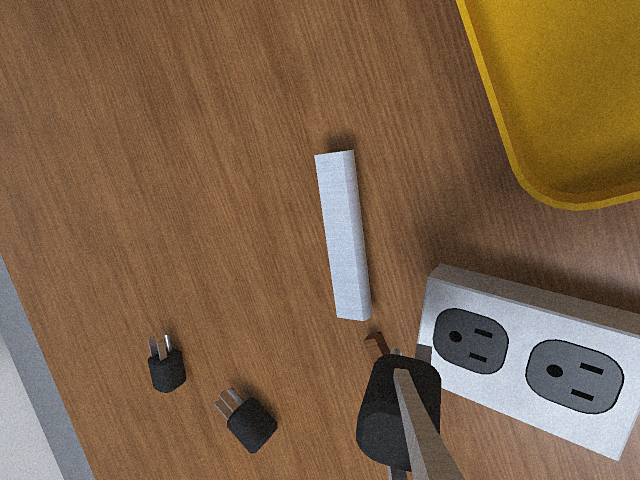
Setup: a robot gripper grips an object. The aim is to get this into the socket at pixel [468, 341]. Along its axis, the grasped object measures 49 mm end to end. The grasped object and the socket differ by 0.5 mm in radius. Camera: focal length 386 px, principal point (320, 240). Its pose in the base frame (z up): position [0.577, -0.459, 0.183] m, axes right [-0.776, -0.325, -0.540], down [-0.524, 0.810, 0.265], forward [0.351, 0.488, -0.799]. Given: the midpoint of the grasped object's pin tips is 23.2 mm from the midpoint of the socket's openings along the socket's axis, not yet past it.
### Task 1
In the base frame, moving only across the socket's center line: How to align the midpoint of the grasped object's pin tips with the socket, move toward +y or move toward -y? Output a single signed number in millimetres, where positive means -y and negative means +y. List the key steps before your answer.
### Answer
Move to the right ≈ 17.4 mm, along [-1.00, -0.06, 0.00]
Move away from the viewer ≈ -7.3 mm, along [-0.06, 1.00, 0.00]
y: 17.4 × -0.06 + -7.3 × 1.0 = -8.3 mm
Answer: +8.3
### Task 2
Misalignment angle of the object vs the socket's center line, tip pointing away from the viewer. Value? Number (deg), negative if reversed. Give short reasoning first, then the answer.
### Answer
If it were straight, the object would be seen about 38° from end-on
It's seen about 33° from end-on
Its tail end leans 38 - 33 = 5° toward the viewer, so its tip points away from the viewer
Answer: +5
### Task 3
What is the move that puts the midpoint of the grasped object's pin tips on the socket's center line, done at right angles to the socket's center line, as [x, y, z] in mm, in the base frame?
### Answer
[-16.9, -8.4, 0.0]
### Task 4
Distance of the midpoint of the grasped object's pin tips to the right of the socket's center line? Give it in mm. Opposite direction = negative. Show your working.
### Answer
Tip at (409, 356), socket at (468, 341)
Gap along the axis ≈ 23.2 mm
Pushed straight in, it lands at (427, 331)
Its miss has a component of 40.7 px to the left
Scale that way ≈ 2.34 px/mm
Offset = 40.7 / 2.34 = 17.4 mm
Answer: -17.4
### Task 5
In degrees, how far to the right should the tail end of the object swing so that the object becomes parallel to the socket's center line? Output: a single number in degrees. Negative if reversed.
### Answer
-14
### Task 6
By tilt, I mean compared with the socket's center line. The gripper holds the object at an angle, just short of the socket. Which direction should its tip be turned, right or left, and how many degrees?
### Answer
Right, 14 degrees
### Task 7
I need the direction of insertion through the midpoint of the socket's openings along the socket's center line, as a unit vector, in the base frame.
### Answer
[0.00, 0.00, -1.00]
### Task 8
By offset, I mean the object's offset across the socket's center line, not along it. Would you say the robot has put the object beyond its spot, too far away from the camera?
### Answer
Yes
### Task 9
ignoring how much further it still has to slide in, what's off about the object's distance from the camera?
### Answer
it's too far
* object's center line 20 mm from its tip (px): (404, 385)
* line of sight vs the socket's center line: 32°
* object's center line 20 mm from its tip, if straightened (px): (391, 382)
